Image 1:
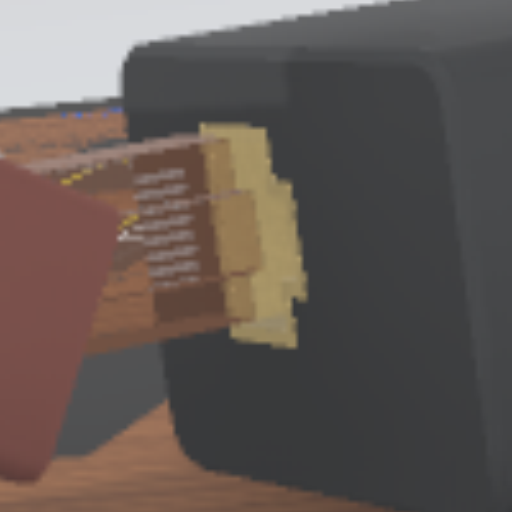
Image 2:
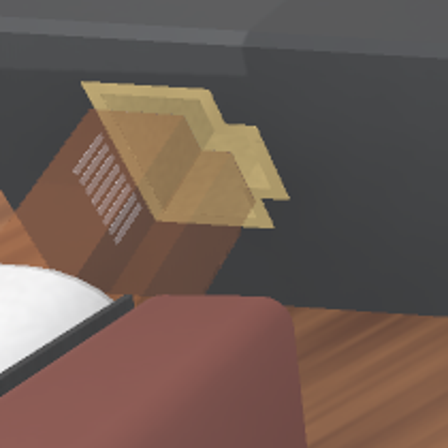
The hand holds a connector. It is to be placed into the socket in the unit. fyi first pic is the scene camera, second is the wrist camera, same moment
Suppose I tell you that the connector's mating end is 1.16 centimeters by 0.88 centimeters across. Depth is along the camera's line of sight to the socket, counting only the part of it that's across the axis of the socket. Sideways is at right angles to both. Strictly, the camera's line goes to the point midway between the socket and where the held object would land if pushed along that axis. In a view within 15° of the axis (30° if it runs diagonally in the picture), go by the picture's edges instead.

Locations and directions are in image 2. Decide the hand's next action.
Shift the connector 1.0 mm to the far side. Then slide it straight in.
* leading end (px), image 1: [221, 226]
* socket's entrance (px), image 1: [248, 235]
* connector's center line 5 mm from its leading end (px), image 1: [151, 240]
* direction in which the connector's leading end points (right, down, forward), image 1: [0.84, -0.26, 0.48]
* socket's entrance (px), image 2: [181, 157]
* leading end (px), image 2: [169, 169]
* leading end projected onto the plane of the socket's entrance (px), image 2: [183, 148]
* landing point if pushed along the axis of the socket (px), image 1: [249, 221]
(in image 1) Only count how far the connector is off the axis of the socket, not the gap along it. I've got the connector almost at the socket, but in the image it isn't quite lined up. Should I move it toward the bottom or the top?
bottom
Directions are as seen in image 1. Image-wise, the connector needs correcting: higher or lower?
Lower
